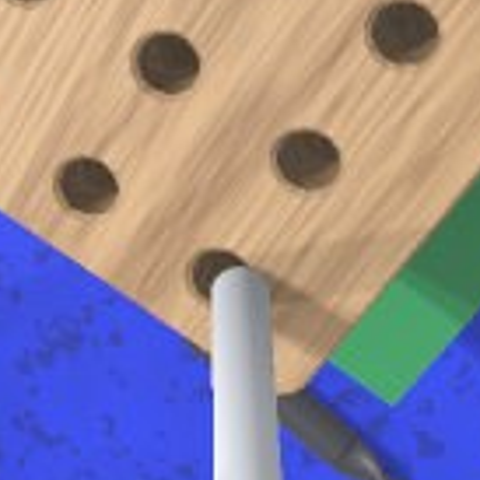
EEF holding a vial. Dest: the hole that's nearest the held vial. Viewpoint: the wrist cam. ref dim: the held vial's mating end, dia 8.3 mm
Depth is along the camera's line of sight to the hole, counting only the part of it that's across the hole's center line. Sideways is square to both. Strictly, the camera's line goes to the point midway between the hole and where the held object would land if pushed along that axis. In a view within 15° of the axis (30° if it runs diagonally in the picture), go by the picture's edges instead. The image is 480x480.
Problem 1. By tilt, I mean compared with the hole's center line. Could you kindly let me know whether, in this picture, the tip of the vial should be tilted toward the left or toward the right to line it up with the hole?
The tip should be tilted toward the right.
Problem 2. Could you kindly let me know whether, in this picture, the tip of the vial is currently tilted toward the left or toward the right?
The tip is tilted toward the left.
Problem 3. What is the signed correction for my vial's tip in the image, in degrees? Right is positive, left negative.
16.5°
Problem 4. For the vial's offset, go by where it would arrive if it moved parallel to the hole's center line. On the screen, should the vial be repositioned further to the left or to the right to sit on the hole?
It should be repositioned further to the left.
